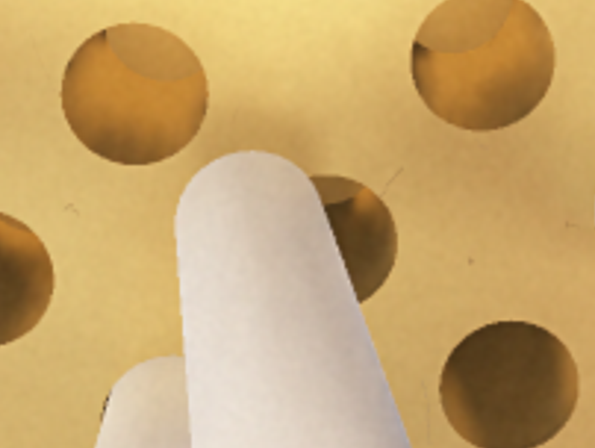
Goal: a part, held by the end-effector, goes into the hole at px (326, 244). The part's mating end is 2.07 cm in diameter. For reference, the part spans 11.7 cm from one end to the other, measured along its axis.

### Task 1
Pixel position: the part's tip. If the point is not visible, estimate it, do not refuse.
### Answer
(249, 220)
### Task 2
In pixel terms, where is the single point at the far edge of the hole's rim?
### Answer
(323, 312)
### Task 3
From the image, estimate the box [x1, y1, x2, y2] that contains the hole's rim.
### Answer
[254, 174, 397, 312]
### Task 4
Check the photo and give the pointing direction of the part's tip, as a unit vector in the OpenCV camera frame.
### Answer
[-0.16, -0.14, 0.98]
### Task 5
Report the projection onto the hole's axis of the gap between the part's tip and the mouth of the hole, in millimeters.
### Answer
13.4 mm
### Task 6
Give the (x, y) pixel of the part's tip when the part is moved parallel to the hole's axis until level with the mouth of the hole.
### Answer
(252, 191)
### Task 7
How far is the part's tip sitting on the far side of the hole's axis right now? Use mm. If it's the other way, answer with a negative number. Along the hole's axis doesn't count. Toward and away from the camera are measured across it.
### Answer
-7.9
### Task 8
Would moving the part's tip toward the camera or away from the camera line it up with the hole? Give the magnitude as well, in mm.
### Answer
away, 7.9 mm
